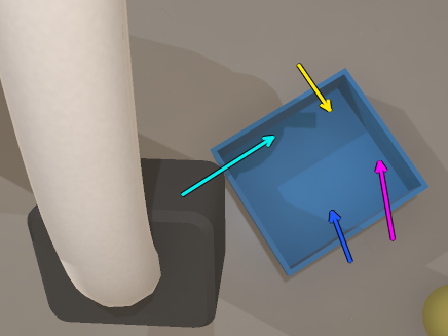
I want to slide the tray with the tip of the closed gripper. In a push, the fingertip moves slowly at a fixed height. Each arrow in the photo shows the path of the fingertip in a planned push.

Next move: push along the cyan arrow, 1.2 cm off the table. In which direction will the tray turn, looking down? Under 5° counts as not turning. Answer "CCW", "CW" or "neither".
CW
